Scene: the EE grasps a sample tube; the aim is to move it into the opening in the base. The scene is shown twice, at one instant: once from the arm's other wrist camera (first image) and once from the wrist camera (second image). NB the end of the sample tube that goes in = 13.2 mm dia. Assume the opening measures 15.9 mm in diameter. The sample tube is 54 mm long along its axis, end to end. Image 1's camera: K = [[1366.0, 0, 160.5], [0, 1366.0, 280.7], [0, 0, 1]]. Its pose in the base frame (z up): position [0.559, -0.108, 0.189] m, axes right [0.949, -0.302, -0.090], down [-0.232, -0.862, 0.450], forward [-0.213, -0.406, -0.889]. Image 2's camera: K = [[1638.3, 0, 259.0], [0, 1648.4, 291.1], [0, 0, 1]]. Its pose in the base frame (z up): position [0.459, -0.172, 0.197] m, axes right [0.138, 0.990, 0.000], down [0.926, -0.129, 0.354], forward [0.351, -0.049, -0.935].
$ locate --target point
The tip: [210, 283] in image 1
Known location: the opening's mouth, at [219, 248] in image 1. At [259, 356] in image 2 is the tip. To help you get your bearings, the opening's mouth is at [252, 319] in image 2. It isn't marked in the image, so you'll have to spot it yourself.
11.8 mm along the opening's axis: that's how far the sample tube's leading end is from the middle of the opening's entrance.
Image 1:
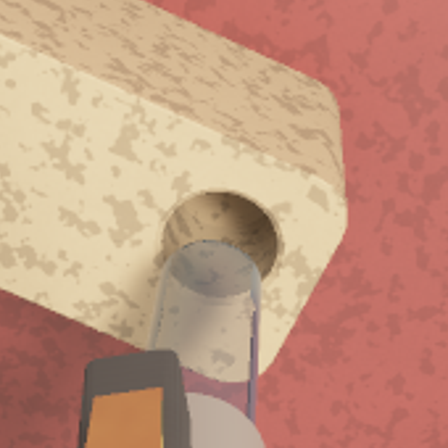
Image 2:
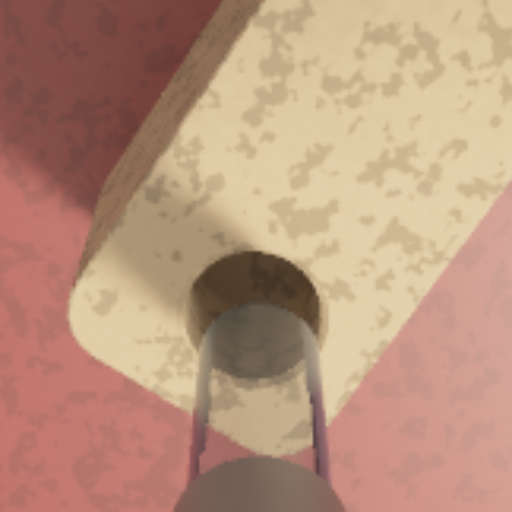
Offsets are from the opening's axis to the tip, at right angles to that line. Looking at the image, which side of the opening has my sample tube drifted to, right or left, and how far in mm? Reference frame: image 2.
Right, 0.7 mm
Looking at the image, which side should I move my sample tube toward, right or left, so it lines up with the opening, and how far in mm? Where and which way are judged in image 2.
Left, 0.7 mm
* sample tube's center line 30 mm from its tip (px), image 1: [195, 408]
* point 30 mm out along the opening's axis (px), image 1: [205, 359]
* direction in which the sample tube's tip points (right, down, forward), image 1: [0.09, -0.45, 0.89]
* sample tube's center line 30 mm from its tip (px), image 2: [259, 486]
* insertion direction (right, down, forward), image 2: [0.00, -0.35, 0.94]
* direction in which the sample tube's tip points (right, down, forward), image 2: [0.00, -0.36, 0.93]
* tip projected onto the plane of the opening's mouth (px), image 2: [259, 316]
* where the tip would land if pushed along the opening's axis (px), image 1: [215, 243]
